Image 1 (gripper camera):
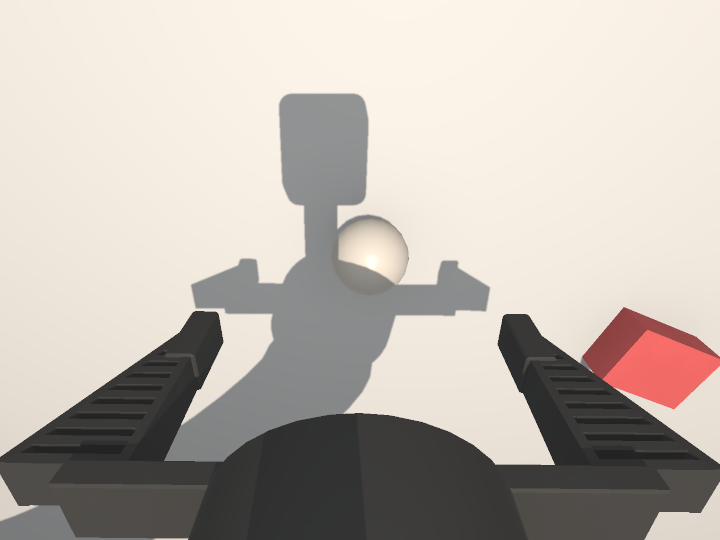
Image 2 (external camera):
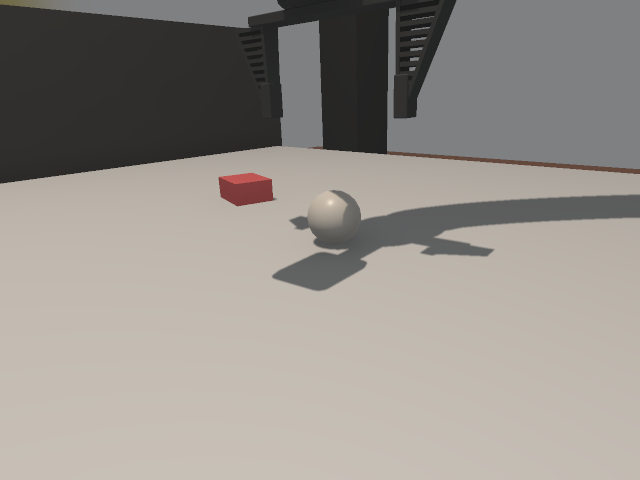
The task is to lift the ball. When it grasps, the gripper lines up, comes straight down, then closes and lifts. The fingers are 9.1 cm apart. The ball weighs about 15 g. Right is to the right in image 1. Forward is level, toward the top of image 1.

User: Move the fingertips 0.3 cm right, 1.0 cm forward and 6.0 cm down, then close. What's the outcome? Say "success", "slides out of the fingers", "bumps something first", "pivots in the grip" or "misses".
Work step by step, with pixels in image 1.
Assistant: Open fingertips: (265, 231) and (470, 233)
Their height above the table: 2.4 cm
Way in: clear.
The fingers overlap it by 0.9 cm from their tips.
They meet a corner or a slope.
That's too steep for friction to hold.
Answer: slides out of the fingers

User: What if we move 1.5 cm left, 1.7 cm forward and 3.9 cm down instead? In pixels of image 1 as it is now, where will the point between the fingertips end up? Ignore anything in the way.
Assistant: (321, 234)

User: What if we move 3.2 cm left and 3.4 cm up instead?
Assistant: (233, 405)

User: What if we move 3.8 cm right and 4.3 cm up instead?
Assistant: (518, 434)

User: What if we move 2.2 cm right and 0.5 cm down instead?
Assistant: (426, 320)

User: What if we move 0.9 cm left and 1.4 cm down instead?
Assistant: (335, 305)

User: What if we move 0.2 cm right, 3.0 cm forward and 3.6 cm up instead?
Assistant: (370, 309)

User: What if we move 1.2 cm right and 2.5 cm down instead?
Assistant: (393, 289)

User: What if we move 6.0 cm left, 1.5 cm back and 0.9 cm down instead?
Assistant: (194, 347)
